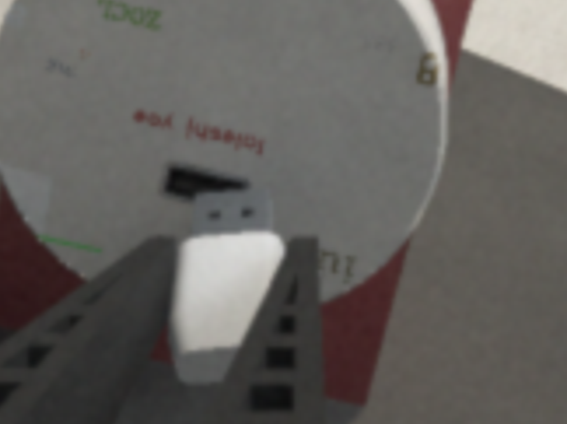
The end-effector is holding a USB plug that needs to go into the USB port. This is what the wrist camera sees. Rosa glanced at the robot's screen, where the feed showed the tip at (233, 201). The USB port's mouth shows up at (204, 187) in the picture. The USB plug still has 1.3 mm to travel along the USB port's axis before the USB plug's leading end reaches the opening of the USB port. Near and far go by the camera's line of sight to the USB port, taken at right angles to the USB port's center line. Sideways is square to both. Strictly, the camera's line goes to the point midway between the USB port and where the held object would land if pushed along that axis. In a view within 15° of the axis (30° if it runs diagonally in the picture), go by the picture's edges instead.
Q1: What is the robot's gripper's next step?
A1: Swing the USB plug's back end 11 degrees left and 5 degrees to the near side, pivoting on its tip. Twist it 14 degrees clockwise, as seen from its back end. Move the USB plug 5 mm left. Then guide it straight in.
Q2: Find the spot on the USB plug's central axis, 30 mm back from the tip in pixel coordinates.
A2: (225, 347)
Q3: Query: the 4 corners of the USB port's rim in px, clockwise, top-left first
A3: (169, 165), (244, 182), (238, 209), (163, 192)
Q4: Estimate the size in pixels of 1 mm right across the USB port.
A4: 6.1
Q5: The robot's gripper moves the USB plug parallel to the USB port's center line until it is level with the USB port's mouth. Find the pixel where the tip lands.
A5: (234, 197)
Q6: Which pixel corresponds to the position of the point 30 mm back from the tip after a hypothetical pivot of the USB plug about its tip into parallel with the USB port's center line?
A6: (189, 320)
